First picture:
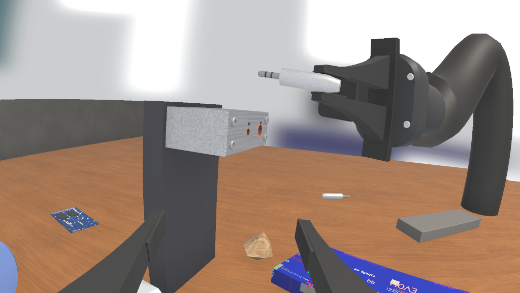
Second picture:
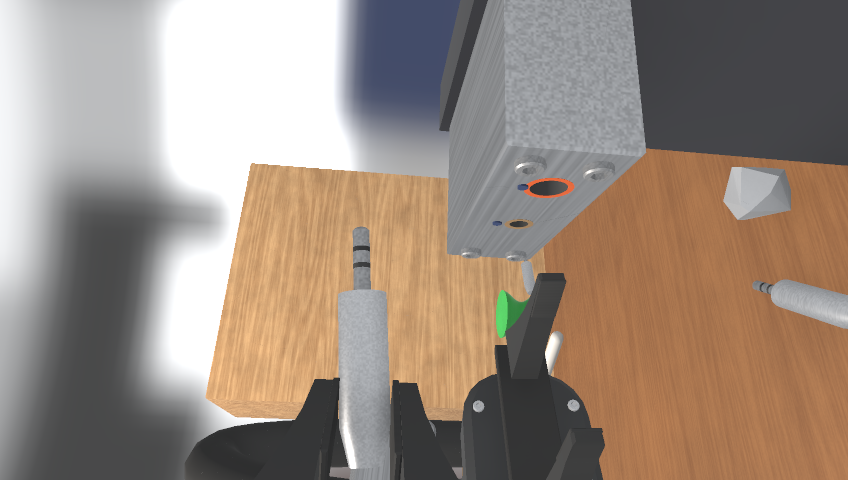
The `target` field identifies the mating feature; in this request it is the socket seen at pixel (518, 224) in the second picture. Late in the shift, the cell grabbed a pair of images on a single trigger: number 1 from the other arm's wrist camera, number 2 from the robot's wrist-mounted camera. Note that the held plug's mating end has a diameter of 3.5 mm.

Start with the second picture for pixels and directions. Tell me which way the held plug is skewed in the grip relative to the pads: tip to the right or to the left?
left
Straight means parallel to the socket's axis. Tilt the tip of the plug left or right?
Right
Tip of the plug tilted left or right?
Left
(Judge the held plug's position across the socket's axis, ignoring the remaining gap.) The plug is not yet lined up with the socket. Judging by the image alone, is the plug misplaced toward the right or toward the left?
Toward the left
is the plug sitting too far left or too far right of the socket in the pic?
too far left
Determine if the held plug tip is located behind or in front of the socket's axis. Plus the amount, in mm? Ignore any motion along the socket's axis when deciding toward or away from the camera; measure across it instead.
5 mm in front
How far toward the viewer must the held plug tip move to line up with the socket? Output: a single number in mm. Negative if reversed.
-5
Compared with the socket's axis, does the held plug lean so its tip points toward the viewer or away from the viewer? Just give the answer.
toward
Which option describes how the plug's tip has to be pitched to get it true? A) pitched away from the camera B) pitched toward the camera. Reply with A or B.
A
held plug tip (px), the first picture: (258, 73)
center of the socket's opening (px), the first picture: (248, 132)
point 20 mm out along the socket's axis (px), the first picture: (281, 135)
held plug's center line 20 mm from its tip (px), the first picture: (292, 78)
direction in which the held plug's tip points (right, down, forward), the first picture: [-0.92, -0.22, 0.34]
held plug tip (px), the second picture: (360, 228)
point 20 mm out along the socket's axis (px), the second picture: (520, 315)
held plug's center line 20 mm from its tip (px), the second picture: (363, 323)
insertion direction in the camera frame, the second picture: [0.04, -0.95, 0.31]
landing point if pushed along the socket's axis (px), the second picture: (362, 212)
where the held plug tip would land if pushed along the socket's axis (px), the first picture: (253, 73)
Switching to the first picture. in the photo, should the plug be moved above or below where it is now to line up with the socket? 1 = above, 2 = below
2
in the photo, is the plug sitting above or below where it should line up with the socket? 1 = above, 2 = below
1
